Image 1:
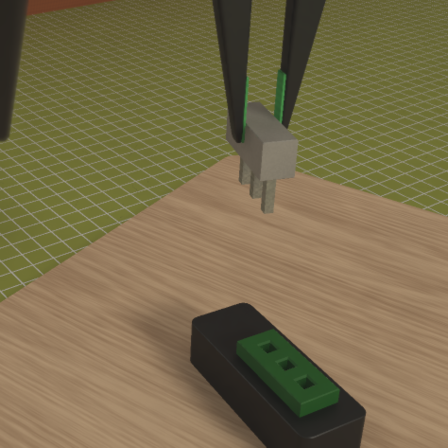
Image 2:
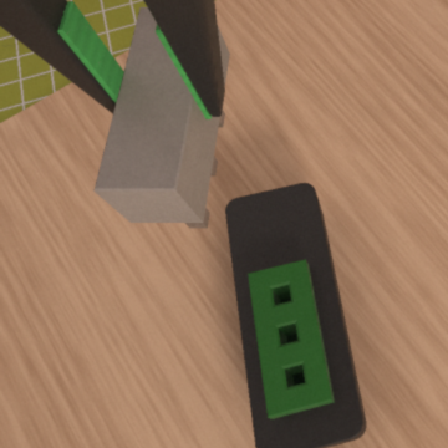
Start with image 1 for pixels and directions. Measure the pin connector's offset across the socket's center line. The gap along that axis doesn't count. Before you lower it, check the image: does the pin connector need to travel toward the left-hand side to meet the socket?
No
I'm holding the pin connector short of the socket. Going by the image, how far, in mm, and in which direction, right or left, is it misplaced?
18.0 mm, left
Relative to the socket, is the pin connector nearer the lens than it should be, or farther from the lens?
Farther
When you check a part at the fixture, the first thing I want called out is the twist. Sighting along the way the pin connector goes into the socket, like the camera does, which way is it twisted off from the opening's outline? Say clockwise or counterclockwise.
clockwise
